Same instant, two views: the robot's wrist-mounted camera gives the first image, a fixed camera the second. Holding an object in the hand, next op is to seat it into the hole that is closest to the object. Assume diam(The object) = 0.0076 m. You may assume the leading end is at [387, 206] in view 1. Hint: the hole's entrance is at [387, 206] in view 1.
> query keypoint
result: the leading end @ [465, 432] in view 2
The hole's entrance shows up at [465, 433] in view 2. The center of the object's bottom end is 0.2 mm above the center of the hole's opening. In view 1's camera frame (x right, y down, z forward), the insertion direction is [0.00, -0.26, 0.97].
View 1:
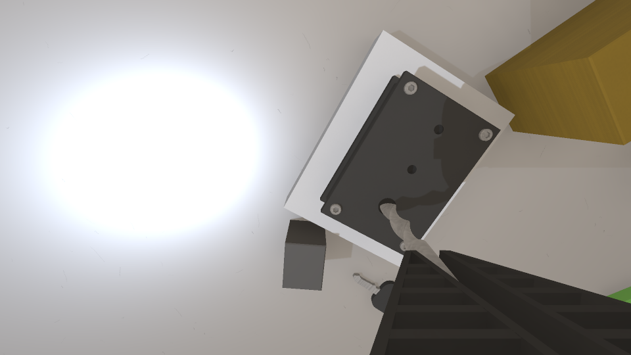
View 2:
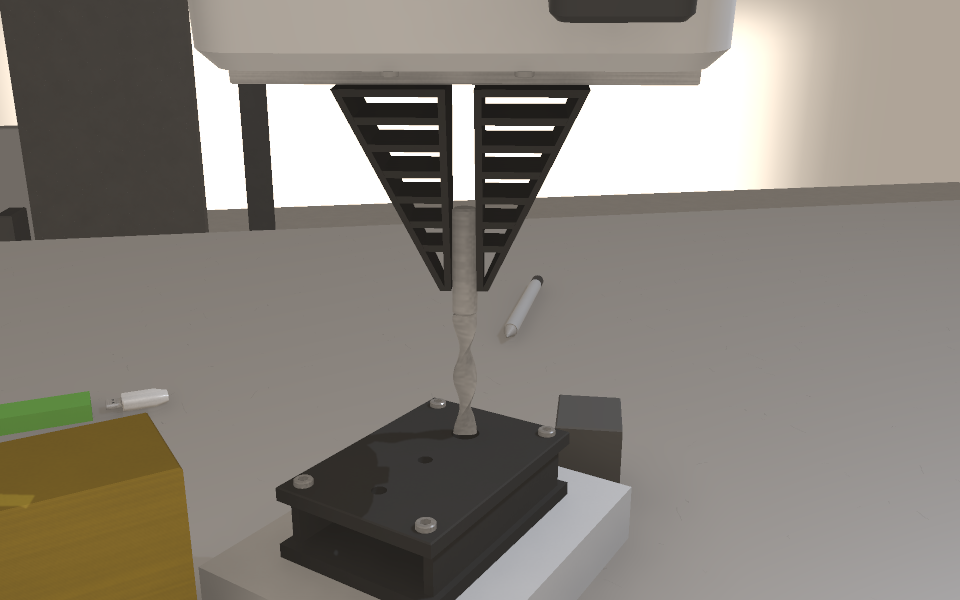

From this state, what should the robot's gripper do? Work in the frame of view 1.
It's lined up and straight, so guide it straight in.
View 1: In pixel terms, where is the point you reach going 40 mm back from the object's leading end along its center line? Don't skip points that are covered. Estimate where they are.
[417, 247]
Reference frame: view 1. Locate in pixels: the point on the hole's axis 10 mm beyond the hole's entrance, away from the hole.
[392, 214]
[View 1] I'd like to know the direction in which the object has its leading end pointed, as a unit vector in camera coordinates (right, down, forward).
[0.00, -0.26, 0.97]
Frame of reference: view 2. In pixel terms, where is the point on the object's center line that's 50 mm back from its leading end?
[464, 282]
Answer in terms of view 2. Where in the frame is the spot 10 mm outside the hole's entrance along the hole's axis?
[465, 404]
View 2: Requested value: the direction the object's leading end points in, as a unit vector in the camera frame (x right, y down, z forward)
[0.00, 0.96, 0.29]
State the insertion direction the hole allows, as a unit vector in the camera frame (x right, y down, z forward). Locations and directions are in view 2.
[0.00, 0.96, 0.29]
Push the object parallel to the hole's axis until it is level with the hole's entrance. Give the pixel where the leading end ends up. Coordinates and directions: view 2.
[465, 433]
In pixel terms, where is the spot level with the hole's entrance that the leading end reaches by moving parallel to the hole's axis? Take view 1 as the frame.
[387, 206]
